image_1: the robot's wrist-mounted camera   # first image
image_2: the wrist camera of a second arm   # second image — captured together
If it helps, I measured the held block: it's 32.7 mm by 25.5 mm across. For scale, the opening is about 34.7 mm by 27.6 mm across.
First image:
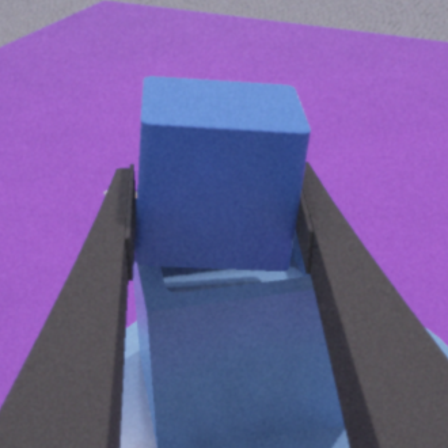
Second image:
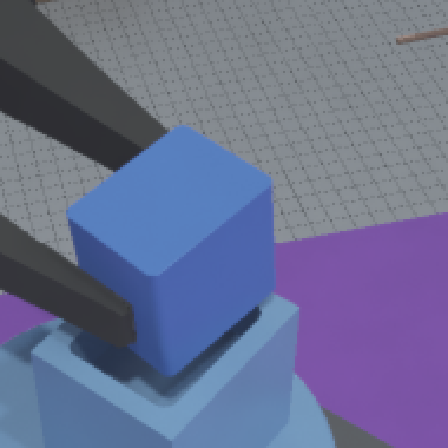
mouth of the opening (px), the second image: (166, 329)
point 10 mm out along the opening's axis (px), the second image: (165, 296)
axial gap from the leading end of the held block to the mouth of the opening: 4 mm
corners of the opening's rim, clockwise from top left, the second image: (63, 348), (165, 256), (267, 310), (167, 412)
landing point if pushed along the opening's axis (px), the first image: (210, 252)
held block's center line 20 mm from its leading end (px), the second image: (173, 237)
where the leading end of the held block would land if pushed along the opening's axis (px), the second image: (182, 313)

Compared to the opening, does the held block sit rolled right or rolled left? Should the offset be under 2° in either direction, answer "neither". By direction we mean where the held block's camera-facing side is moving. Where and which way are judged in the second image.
left

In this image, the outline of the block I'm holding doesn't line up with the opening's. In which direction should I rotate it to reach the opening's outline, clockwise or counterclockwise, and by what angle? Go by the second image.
Counterclockwise, 8°.
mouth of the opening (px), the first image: (235, 249)
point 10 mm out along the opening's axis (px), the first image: (234, 210)

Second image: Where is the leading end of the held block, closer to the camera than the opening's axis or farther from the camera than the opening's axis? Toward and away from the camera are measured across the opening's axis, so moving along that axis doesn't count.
farther
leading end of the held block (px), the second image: (182, 300)
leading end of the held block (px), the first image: (209, 236)

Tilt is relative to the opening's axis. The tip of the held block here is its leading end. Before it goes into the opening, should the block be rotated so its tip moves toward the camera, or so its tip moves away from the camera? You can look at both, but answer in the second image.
It should be rotated so its tip moves toward the camera.

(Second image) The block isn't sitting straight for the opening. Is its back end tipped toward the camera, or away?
Toward
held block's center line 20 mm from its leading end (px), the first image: (217, 155)
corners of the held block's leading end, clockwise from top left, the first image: (137, 204), (275, 212), (290, 272), (133, 265)

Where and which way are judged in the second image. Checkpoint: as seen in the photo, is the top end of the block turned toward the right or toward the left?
left

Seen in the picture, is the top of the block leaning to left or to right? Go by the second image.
left

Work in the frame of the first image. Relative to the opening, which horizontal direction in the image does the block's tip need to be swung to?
Right

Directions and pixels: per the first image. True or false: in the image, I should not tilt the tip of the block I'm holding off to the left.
True
